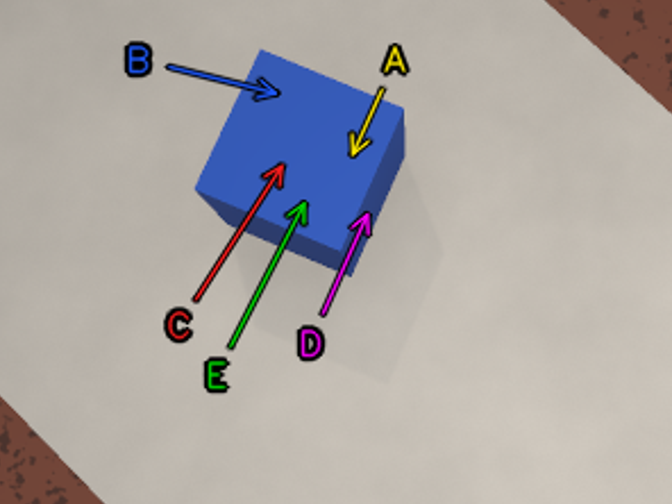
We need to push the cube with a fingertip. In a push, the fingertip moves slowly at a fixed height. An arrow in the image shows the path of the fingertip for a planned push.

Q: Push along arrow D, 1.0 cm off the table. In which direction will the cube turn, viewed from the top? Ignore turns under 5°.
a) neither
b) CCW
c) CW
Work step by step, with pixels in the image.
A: The push goes from [322, 314] to [367, 214].
In the image, it goes mostly up.
The center of mass is at [308, 171]. Projected to the push's height, it's at [314, 184].
The push's line passes right of the center of mass.
Pushing up, right of the center of mass, turns it counterclockwise.
Answer: b
